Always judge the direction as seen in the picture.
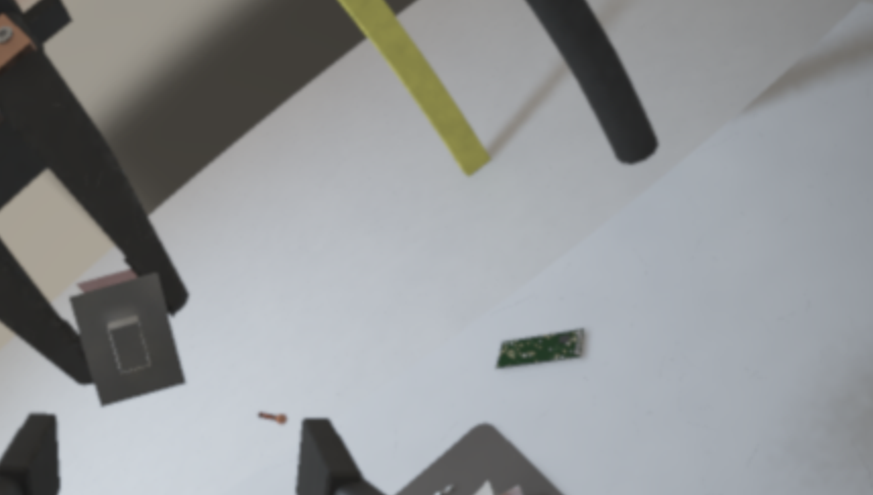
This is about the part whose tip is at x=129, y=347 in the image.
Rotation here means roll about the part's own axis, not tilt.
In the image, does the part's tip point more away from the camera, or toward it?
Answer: toward
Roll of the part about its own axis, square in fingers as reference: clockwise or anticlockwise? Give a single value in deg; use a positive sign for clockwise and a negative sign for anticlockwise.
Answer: +26
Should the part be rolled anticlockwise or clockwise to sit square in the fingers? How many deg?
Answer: anticlockwise, 26°
